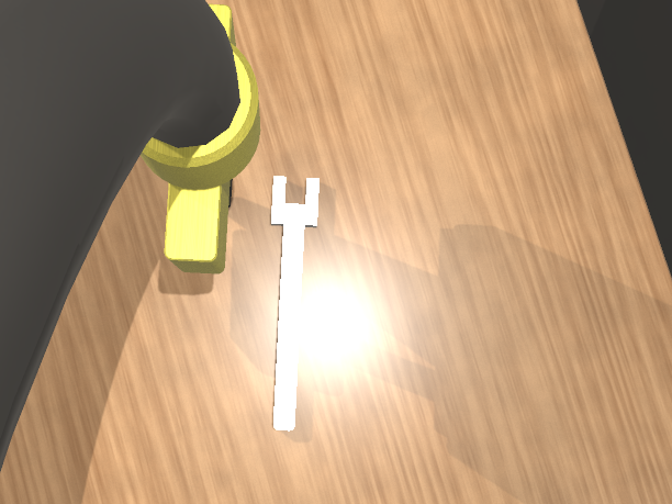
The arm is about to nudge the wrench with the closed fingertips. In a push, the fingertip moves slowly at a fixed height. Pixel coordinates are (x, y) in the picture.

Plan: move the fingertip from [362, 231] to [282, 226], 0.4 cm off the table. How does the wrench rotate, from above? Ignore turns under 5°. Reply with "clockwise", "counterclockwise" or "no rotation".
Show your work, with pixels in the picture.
In the picture, it goes mostly left.
The center of mass is at [290, 290].
The push's line passes above the center of mass.
Pushing left, above the center of mass, turns it counterclockwise.
Answer: counterclockwise
